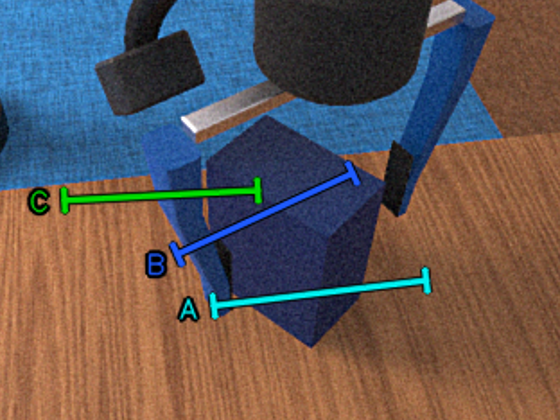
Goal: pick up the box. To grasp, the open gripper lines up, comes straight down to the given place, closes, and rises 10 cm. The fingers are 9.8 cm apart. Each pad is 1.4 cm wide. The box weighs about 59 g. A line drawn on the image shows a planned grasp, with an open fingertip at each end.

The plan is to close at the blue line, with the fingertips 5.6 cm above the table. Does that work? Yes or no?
Yes
